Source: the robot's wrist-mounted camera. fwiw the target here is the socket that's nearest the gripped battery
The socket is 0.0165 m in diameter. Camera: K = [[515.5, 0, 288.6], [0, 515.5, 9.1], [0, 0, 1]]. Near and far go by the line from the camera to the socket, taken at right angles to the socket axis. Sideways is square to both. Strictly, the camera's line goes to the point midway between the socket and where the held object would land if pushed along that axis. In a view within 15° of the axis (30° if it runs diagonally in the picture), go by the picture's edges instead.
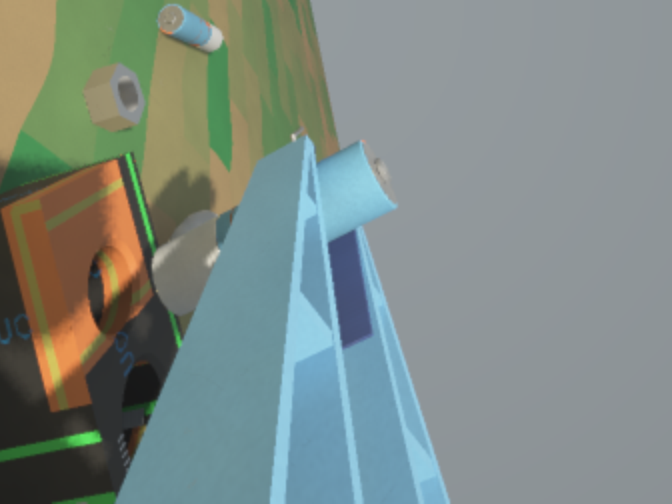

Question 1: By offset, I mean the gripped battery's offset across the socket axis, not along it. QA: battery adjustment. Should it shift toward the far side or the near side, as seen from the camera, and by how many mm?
Near side, 6.0 mm

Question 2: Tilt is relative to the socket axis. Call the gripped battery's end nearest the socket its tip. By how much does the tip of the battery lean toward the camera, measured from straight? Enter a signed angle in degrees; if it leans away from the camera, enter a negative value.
-6°

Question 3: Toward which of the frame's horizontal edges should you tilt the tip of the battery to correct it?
Toward the top edge

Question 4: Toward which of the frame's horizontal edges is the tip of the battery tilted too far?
Toward the bottom edge

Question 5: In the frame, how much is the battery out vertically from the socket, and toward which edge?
1.2 mm, toward the bottom edge

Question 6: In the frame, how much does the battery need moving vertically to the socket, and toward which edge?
1.2 mm, toward the top edge
